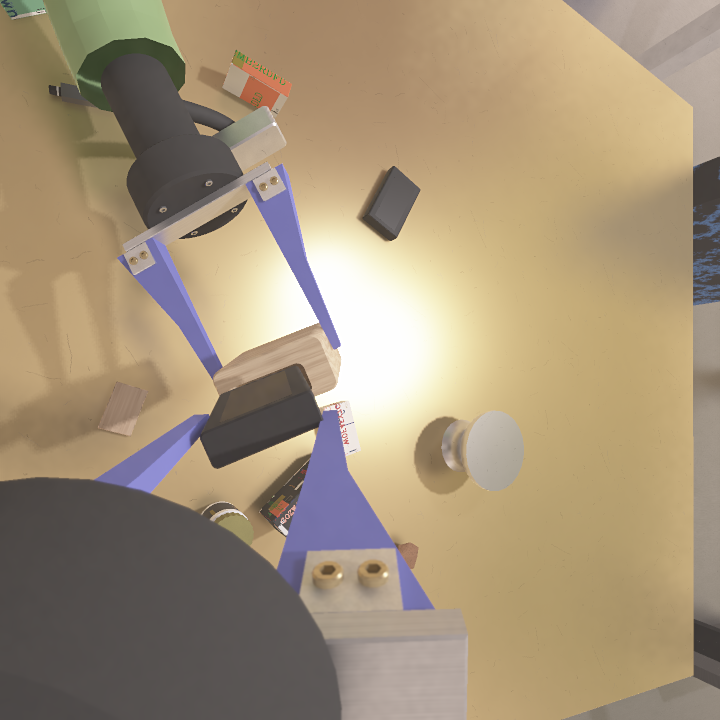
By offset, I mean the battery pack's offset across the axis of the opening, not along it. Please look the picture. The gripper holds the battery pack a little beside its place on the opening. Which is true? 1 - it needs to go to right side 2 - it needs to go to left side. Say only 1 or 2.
2
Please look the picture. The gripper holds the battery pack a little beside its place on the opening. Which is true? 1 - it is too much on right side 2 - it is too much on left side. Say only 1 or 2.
1
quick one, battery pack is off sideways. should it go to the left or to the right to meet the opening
to the left
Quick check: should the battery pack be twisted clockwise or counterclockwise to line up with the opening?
counterclockwise
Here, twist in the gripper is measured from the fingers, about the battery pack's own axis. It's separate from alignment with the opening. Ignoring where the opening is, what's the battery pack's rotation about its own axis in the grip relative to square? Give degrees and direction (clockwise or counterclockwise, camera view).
18° counterclockwise
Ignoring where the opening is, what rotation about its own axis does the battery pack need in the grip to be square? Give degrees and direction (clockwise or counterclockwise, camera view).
18° clockwise
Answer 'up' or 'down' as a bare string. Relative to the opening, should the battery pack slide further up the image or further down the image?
down
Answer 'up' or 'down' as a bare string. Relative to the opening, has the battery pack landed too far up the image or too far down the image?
up
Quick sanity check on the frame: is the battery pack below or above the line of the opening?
Above
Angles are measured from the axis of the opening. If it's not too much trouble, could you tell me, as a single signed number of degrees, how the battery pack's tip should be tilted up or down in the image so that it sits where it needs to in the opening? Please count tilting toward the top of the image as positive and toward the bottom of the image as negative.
+5°
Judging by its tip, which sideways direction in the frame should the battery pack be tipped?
Right
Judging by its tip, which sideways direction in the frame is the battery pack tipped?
Left
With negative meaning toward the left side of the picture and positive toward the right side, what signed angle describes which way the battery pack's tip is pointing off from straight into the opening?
-12°
